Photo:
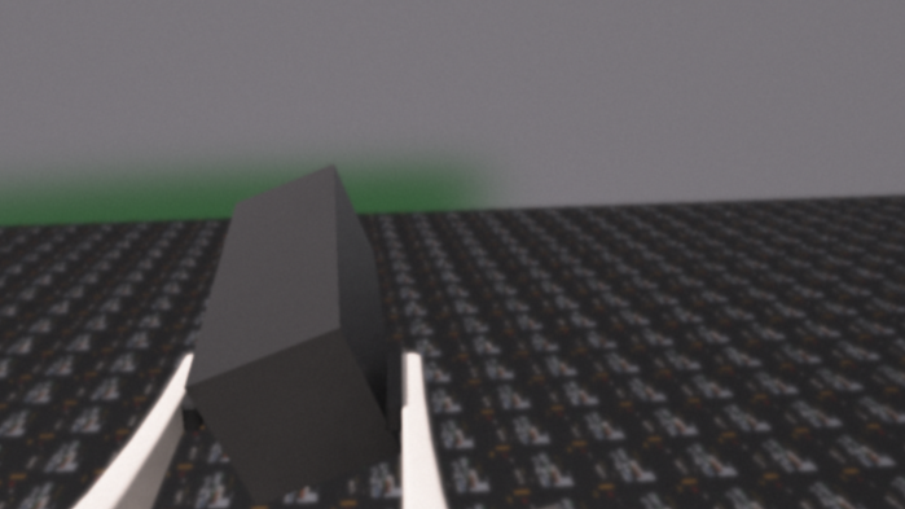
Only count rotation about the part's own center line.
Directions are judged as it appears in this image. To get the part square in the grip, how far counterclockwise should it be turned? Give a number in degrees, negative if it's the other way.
-21
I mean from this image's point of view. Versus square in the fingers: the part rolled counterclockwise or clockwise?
Counterclockwise
